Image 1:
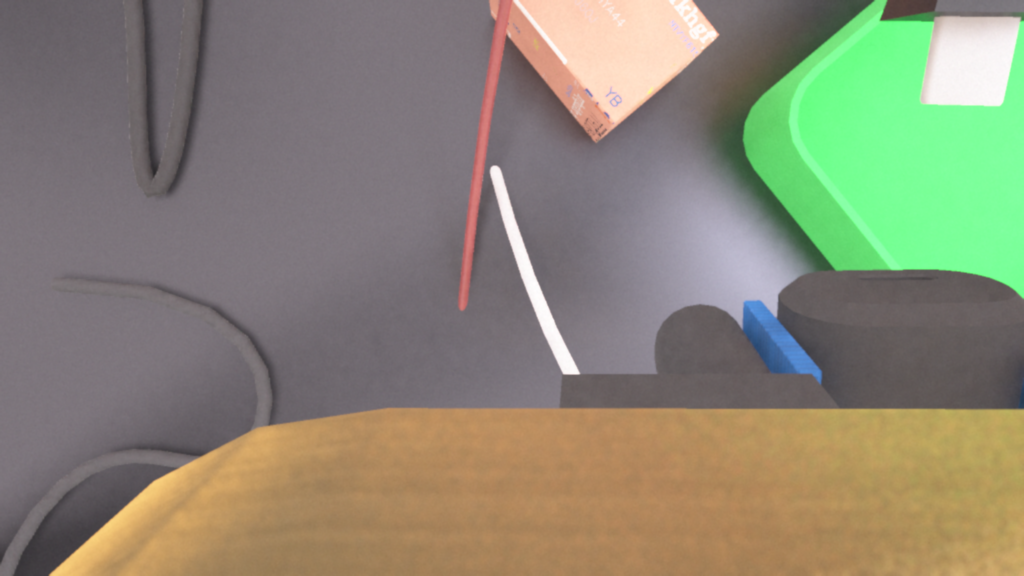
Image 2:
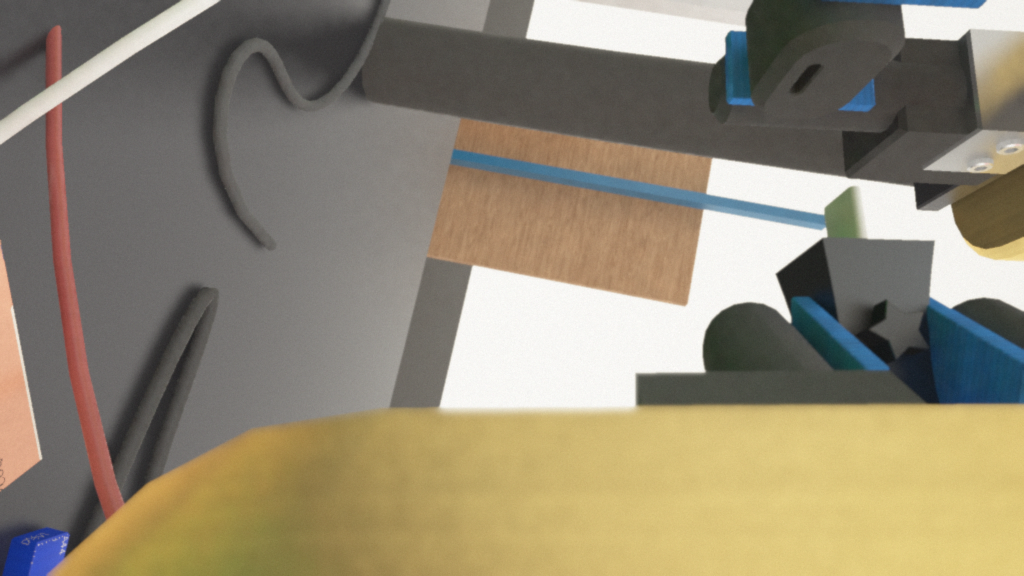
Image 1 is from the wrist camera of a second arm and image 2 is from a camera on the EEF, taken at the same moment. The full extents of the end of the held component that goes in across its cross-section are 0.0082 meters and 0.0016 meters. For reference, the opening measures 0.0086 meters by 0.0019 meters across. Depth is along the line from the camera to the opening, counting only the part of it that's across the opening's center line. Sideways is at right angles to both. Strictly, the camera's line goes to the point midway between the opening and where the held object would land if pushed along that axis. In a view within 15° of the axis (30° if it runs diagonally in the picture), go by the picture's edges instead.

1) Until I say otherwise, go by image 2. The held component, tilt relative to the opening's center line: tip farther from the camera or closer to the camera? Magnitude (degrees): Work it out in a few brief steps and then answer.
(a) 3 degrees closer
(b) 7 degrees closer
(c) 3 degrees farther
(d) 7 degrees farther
If it were straight, the held component would be seen about 71° from end-on
It's seen about 68° from end-on
Its rear end leans 71 - 68 = 3° closer to the camera, so its tip points farther from the camera
=> c

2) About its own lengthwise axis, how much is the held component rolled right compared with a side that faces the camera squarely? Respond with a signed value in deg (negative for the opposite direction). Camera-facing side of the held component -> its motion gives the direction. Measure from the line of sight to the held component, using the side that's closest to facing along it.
30

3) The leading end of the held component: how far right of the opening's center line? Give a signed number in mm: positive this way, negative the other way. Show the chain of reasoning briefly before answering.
Tip at (841, 197), opening at (804, 80)
Gap along the axis ≈ 19.7 mm
Pushed straight in, it lands at (827, 67)
Its miss has a component of 24.3 px right
Scale that way ≈ 7.59 px/mm
Offset = 24.3 / 7.59 = 3.2 mm
=> 3.2

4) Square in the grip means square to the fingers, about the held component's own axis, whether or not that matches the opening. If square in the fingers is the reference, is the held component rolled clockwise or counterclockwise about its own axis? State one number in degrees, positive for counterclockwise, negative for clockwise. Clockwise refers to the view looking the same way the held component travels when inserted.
-9

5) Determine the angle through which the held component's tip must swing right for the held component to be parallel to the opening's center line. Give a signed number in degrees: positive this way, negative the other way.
1

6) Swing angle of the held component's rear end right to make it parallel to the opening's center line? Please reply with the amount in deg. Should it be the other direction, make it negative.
-1

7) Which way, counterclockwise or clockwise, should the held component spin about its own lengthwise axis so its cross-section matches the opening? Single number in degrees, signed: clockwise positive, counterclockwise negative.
-1

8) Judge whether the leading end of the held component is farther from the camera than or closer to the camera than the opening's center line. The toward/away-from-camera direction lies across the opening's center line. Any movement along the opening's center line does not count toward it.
closer

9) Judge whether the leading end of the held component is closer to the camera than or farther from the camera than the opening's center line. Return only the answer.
closer
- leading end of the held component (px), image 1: (960, 104)
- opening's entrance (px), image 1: (896, 277)
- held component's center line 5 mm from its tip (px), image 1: (969, 55)
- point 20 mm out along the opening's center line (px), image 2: (816, 208)
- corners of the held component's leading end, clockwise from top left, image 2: (822, 208), (850, 185), (861, 185), (832, 208)
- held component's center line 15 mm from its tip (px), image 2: (855, 303)
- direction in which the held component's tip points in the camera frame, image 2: [0.01, -0.96, 0.29]
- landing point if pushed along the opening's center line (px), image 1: (936, 280)
